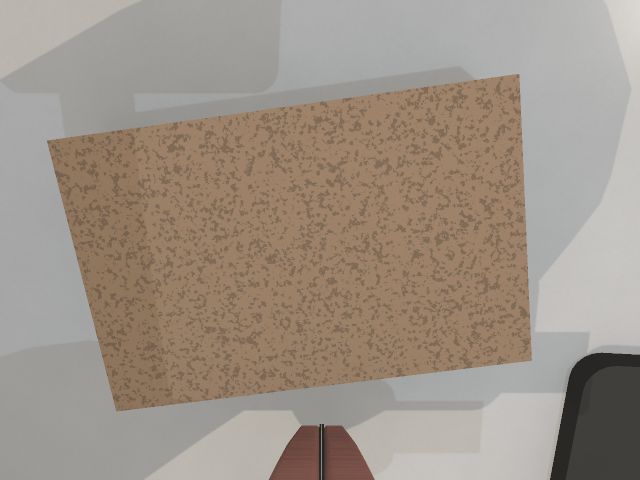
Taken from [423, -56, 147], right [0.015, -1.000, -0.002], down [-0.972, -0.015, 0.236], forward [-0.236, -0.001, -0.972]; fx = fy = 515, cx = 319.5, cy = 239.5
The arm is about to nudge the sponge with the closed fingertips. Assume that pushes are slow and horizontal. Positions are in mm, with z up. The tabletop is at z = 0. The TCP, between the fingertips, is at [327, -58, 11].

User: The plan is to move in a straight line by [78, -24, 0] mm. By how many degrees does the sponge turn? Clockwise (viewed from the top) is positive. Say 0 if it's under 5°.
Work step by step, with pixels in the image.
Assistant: The push goes from [321, 442] to [418, 183].
In the image, it goes mostly up.
The center of mass is at [303, 241]. Projected to the push's height, it's at [304, 237].
The push's line passes right of the center of mass.
Pushing up, right of the center of mass, turns it counterclockwise.
Answer: -36

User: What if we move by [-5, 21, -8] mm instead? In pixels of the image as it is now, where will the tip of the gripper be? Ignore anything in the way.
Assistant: [256, 439]

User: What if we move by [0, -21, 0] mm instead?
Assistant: [391, 443]

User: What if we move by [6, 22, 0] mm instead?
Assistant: [248, 422]

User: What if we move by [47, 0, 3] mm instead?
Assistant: [324, 299]

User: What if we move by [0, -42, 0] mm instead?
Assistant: [462, 444]
